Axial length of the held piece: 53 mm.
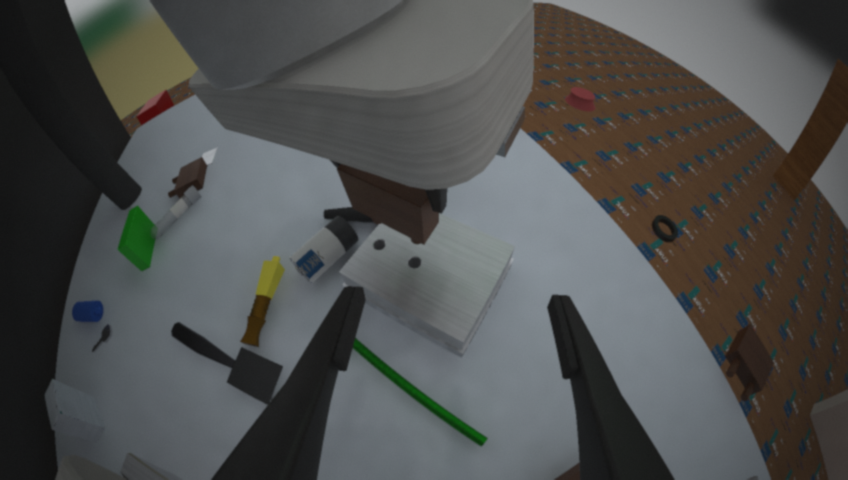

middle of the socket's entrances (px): [396, 253]
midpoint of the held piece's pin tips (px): [397, 228]
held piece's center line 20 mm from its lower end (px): [393, 211]
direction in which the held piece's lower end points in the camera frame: [0.02, 0.45, 0.89]
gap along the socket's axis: 20.1 mm
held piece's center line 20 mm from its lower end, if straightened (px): [393, 207]
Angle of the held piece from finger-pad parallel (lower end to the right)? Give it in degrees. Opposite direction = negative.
-8
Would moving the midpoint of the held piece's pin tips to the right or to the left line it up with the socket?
left
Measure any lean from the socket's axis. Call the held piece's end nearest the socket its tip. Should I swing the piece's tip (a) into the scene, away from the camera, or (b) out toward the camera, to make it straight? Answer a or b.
b
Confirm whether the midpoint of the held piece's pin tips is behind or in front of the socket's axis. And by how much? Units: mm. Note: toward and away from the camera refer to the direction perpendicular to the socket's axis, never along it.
4.0 mm behind
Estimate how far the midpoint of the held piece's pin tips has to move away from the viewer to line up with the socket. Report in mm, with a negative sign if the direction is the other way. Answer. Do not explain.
-4.0
